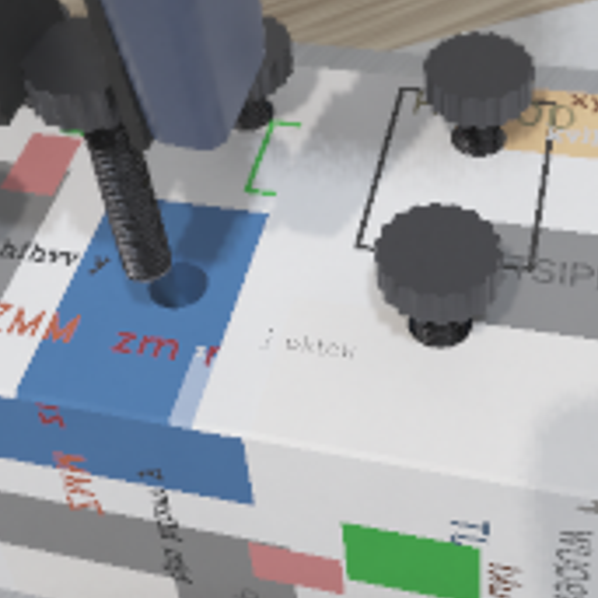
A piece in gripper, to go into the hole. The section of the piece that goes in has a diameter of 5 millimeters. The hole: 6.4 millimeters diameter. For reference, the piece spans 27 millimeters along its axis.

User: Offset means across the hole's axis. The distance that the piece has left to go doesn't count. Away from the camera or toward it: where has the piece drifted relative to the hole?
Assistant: Toward it
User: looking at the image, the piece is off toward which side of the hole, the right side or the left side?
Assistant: the left side
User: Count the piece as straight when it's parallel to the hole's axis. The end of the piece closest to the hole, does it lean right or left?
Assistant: It leans right.
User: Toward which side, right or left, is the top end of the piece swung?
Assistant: left
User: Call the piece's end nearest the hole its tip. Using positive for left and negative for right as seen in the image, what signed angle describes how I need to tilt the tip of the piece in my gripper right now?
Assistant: 2.4°
